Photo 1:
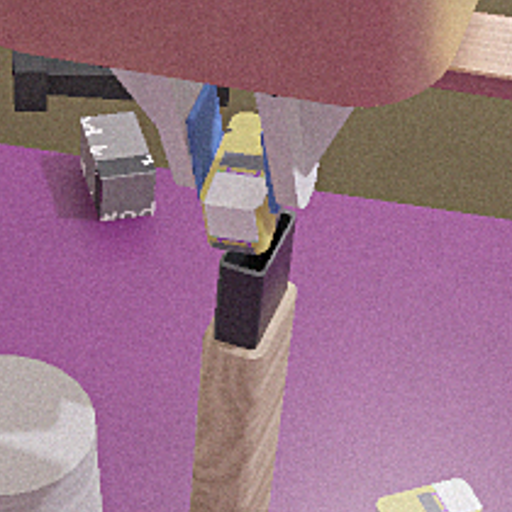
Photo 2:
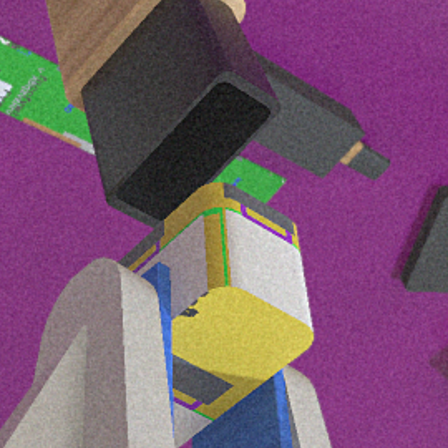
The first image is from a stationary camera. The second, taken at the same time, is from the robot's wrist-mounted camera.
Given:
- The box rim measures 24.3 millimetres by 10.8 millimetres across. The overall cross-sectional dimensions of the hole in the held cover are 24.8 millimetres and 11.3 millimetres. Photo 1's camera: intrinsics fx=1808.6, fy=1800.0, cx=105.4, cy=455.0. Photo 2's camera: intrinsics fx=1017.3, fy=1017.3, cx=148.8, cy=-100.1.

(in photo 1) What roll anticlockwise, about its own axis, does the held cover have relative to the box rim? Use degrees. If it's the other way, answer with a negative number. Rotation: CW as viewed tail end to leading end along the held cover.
+3

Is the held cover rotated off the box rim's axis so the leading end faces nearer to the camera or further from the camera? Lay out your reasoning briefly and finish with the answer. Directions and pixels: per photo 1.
Leading end at (252, 206)
10 mm back along its center line: (248, 173)
If it were straight, that would be at (256, 169)
The difference has a component of 4.1 px nearer to the camera
At about 2.97 px/mm, that's 4.1 / 2.97 = 1.4 mm
Its tail end leans asin(1.4 / 10) = 8° that way, so its leading end points further from the camera
So: further

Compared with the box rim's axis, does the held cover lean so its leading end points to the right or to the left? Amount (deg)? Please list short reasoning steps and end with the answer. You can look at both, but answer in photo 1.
Leading end at (252, 206)
10 mm back along its center line: (248, 173)
If it were straight, that would be at (256, 169)
The difference has a component of 7.3 px to the left
At about 4.72 px/mm, that's 7.3 / 4.72 = 1.5 mm
Its tail end leans asin(1.5 / 10) = 9° that way, so its leading end points to the right
So: right, 9°

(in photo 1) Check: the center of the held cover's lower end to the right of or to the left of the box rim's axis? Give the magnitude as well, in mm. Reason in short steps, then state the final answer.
Leading end at (252, 206), box rim at (258, 238)
Gap along the axis ≈ 14.0 mm
Pushed straight on, it lands at (247, 254)
Its miss has a component of 9.1 px to the left
Scale that way ≈ 4.49 px/mm
Offset = 9.1 / 4.49 = 2.0 mm
So: left, 2.0 mm

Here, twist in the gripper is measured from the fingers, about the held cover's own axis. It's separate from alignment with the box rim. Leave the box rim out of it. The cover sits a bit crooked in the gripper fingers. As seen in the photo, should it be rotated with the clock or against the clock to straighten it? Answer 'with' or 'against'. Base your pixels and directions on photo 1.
with

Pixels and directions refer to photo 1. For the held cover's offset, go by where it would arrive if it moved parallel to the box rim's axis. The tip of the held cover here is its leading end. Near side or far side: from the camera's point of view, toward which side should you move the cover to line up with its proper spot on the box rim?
Far side

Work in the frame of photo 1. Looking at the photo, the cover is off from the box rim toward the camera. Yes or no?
Yes
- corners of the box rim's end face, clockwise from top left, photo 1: (253, 199), (298, 212), (263, 277), (216, 264)
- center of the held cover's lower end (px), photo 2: (184, 266)
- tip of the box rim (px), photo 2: (193, 153)
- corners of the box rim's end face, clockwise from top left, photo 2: (225, 67), (286, 105), (162, 233), (100, 201)
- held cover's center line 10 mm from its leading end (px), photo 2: (187, 341)
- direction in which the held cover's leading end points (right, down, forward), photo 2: [0.00, -0.49, 0.87]
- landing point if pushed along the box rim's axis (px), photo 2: (159, 185)

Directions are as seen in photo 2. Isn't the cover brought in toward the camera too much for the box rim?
No

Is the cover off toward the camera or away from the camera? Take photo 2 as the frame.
away from the camera
